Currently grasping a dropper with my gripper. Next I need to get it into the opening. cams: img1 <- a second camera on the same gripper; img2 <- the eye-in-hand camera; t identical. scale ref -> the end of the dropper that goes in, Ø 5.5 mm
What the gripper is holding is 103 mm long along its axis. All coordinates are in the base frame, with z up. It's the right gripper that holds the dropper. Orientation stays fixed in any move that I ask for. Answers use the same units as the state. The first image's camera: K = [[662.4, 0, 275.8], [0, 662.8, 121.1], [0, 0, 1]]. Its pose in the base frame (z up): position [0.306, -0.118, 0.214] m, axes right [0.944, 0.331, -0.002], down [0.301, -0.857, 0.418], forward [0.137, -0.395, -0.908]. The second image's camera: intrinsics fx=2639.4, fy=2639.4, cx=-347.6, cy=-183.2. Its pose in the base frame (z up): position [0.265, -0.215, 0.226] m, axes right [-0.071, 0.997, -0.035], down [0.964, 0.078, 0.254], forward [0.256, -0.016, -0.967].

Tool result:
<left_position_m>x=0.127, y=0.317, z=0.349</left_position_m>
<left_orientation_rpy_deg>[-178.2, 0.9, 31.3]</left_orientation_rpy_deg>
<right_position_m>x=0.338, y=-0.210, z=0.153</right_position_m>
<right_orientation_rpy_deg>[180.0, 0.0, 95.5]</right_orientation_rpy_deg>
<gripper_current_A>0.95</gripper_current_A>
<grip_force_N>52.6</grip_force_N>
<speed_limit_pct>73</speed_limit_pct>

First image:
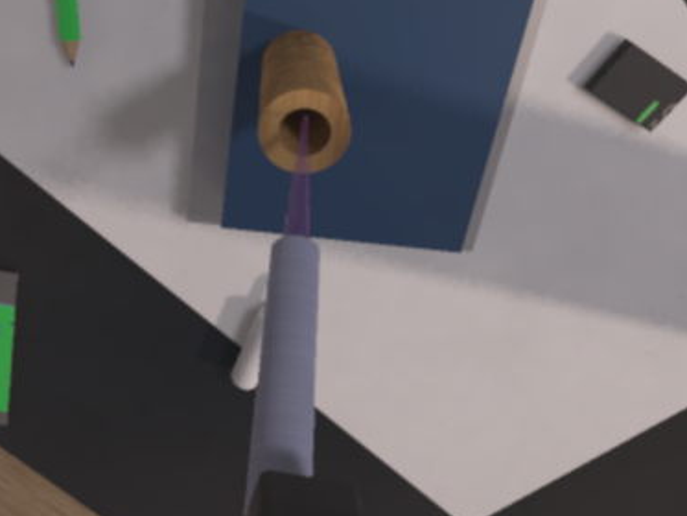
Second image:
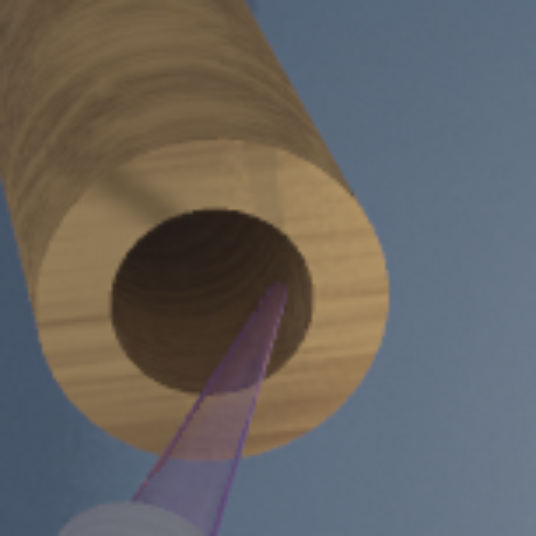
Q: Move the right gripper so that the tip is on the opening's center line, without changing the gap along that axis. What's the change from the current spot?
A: x=0.001, y=-0.004, z=0.000
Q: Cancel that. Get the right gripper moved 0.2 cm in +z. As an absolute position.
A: x=0.338, y=-0.210, z=0.155
